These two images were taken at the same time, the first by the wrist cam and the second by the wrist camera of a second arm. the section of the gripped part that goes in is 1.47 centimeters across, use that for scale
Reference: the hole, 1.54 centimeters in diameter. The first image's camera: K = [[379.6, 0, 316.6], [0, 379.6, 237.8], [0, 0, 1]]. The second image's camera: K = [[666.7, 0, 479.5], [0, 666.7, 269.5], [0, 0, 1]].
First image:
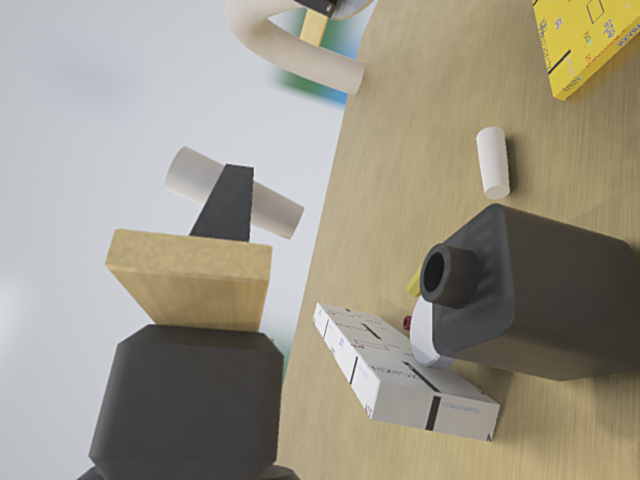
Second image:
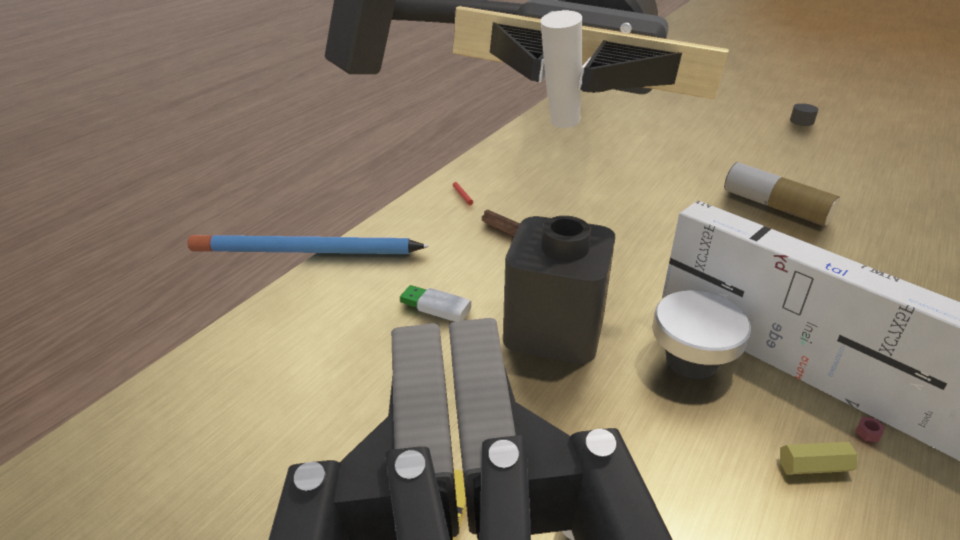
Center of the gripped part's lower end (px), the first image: [296, 223]
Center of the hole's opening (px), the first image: [433, 272]
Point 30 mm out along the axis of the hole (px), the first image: [357, 252]
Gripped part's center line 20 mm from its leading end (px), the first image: [243, 198]
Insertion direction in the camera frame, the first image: [0.96, 0.25, 0.15]
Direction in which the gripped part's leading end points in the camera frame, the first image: [0.90, 0.41, 0.15]
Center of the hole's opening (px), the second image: [566, 227]
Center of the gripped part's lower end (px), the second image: [565, 120]
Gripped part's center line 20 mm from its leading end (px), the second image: [563, 76]
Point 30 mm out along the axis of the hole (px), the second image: [572, 170]
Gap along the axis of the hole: 54.1 mm
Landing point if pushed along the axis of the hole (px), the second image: [556, 228]
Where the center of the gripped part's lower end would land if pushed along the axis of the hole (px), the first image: [439, 260]

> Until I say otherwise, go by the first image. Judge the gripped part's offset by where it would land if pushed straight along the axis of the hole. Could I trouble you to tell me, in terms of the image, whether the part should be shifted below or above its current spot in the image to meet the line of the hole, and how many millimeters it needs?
Below, 4.6 mm

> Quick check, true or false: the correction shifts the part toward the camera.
False

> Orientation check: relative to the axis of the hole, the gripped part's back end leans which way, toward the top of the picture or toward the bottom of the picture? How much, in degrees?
10° up

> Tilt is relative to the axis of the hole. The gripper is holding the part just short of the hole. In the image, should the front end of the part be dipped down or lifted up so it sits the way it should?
up

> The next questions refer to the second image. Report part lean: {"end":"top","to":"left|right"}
{"end":"top","to":"left"}

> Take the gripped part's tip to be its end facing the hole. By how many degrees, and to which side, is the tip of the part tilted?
6° to the right
